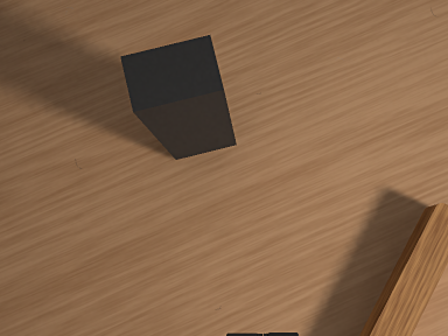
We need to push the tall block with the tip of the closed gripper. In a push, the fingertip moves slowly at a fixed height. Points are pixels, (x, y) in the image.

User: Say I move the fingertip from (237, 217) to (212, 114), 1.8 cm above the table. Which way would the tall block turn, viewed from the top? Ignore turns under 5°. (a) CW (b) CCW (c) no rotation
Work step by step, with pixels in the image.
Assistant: In the image, it goes mostly up.
The center of mass is at (189, 109). Projected to the push's height, it's at (197, 124).
The push's line passes right of the center of mass.
Pushing up, right of the center of mass, turns it counterclockwise.
Answer: b
